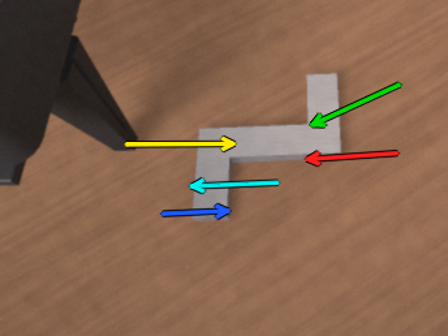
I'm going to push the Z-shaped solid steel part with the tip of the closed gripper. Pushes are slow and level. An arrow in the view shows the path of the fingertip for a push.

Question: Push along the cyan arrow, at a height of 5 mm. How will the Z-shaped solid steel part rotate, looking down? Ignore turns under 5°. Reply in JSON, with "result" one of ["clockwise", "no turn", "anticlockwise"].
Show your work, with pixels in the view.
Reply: The push goes from (277, 182) to (192, 186).
In the view, it goes mostly left.
The center of mass is at (270, 143).
The push's line passes below the center of mass.
Pushing left, below the center of mass, turns it clockwise.
Answer: {"result": "clockwise"}
